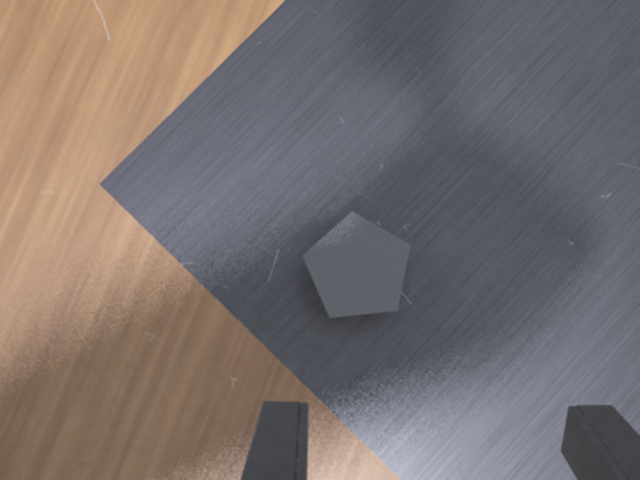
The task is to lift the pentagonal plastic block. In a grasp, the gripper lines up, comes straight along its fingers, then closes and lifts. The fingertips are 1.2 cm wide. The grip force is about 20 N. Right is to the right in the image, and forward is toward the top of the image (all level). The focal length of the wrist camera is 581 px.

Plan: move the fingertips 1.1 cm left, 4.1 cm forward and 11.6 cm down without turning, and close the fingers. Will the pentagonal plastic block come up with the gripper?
Yes.
